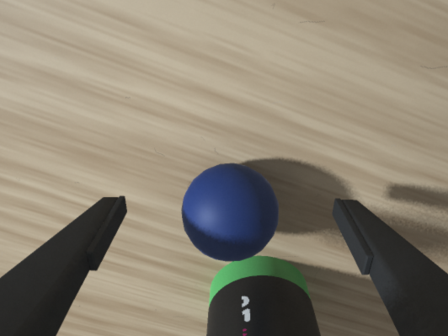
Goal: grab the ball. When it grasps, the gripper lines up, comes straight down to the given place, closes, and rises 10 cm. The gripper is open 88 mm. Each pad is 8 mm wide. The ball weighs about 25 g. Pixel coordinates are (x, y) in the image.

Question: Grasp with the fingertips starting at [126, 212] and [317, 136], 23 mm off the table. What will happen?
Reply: A finger catches its edge, and pushes it aside.
